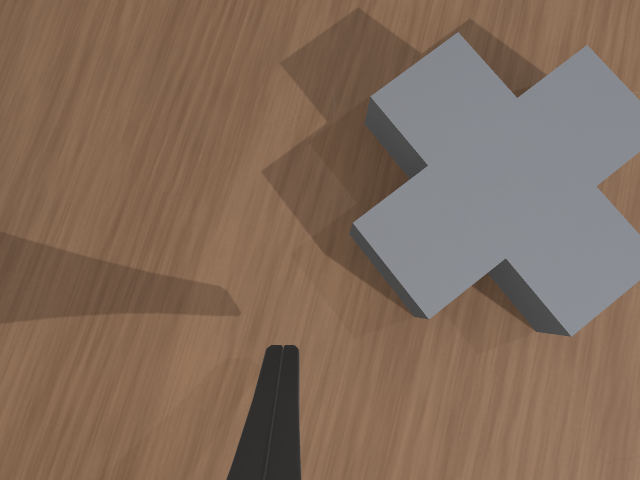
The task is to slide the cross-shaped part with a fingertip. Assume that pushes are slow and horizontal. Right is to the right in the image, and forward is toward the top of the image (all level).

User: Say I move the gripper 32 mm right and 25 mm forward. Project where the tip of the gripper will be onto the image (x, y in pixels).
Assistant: [419, 244]

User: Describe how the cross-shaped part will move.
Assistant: It slides along with almost no turn.

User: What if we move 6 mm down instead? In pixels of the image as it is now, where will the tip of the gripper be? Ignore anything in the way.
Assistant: [286, 348]

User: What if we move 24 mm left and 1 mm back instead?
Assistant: [180, 355]
